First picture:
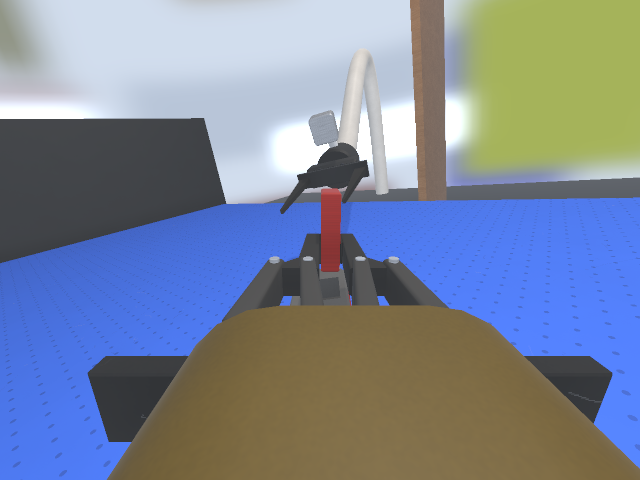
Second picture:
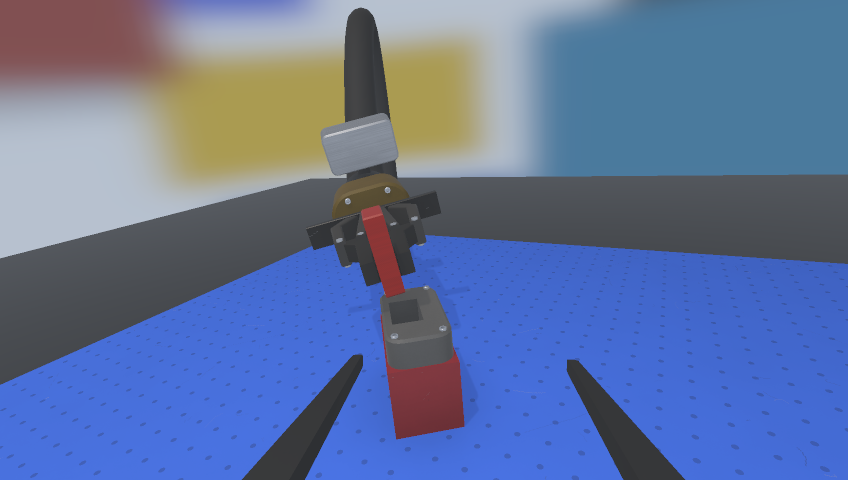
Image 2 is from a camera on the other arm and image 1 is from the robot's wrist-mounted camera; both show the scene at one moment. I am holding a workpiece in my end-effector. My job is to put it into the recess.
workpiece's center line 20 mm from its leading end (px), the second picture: [385, 257]
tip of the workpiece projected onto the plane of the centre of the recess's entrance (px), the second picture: [397, 312]
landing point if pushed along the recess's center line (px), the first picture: [333, 287]
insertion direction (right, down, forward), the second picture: [0.09, 0.95, 0.30]
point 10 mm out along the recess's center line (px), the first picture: [323, 274]
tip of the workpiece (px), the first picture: [329, 265]
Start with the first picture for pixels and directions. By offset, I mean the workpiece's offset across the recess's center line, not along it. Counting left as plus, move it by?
5.0 mm
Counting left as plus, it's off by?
-5.0 mm
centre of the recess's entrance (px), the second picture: [405, 310]
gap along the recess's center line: 16.1 mm
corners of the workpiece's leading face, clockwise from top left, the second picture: [384, 283], [399, 279], [404, 292], [388, 297]
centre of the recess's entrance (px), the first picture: [325, 288]
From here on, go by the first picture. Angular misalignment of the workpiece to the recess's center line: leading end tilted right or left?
left
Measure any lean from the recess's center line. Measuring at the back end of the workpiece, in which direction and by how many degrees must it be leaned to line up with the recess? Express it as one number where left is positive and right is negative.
+9°
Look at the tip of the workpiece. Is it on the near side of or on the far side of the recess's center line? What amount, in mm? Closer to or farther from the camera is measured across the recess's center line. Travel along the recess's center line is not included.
0.1 mm to the far side
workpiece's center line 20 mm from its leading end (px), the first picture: [330, 235]
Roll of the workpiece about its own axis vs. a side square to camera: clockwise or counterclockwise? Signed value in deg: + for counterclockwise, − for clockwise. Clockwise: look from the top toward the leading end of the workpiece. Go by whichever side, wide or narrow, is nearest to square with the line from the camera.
2
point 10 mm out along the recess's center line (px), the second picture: [403, 295]
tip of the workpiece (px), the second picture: [394, 288]
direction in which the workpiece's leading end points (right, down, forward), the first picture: [0.00, 0.96, 0.29]
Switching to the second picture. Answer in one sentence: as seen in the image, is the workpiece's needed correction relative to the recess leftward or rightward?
Its needed correction is rightward.
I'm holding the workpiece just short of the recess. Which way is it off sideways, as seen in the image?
Left.
